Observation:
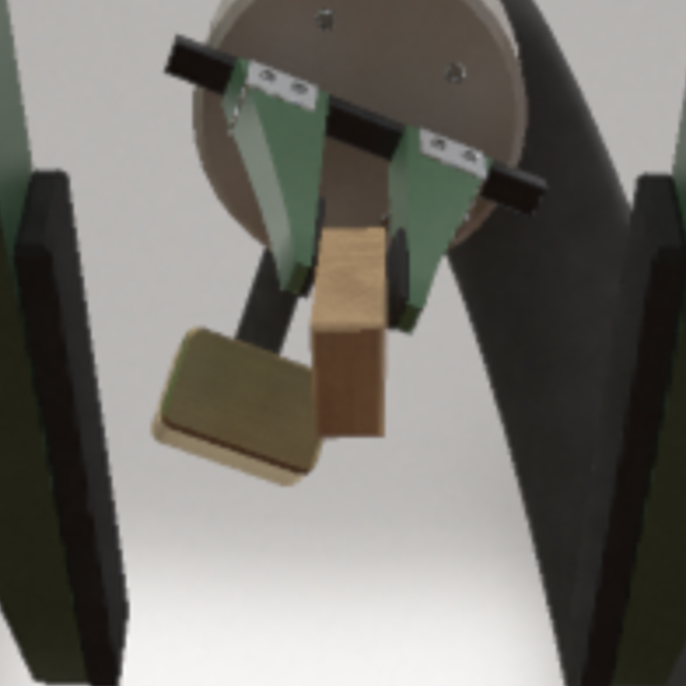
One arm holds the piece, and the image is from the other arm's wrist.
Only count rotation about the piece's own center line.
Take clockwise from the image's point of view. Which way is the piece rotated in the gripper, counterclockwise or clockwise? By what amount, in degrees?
Counterclockwise, 23.0°

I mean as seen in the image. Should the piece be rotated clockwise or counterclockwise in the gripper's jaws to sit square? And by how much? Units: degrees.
Clockwise, 23.0°

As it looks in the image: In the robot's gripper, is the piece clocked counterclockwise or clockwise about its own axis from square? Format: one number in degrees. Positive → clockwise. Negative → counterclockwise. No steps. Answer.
-23.0
